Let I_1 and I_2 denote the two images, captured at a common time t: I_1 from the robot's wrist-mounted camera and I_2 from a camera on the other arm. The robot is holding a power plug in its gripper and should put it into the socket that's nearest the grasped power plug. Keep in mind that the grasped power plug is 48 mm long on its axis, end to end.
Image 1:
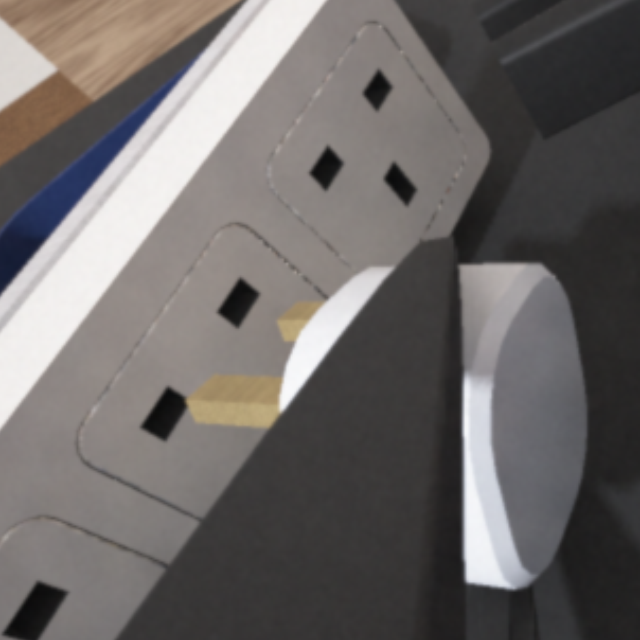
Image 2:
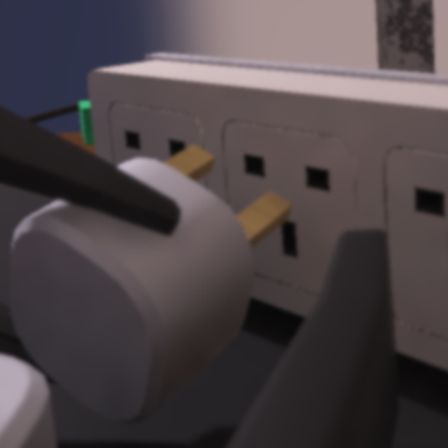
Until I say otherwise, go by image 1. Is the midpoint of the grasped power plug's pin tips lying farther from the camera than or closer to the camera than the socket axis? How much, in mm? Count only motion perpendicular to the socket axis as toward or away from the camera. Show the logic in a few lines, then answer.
Image 1: tip at [268, 405], socket at [243, 383]
Image 2: tip at [234, 211], socket at [287, 209]
Let g be the gap along the axis, d the offset away from image 1's camera, and s the offset downward in image 1
s ≈ 2.7 mm
In image 1 it looks 4.6 mm out along the axis: 0.58 g + 0.82 d - 0.01 s = 4.6
In image 2 it looks 11.7 mm out along the axis: 0.76 g + 0.06 d + 0.64 s = 11.7
Solving: g = 13.4 mm, d = -3.9 mm
Answer: 3.9 mm closer
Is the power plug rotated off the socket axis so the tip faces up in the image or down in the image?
Down
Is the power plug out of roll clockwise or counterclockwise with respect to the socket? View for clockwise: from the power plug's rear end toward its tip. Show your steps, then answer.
Across its tip, its midline runs from [244, 345] to [291, 459]
Matched to the socket, that would run from [226, 370] to [305, 434]
So it's rolled about 27° clockwise
Answer: Clockwise
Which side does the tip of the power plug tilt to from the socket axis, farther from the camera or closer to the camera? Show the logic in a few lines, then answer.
If it were straight, the power plug would be seen about 37° from end-on
It's seen about 50° from end-on
Its rear end leans 50 - 37 = 13° farther from the camera, so its tip points closer to the camera
Answer: Closer
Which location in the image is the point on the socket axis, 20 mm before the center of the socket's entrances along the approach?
[317, 398]
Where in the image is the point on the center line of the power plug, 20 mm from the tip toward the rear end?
[374, 411]
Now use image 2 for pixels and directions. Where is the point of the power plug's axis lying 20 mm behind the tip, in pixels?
[177, 253]
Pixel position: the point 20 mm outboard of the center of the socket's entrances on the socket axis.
[223, 233]
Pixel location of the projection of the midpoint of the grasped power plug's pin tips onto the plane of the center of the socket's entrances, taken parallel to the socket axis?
[276, 196]
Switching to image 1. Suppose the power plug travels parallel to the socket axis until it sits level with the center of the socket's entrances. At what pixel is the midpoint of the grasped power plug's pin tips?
[221, 394]
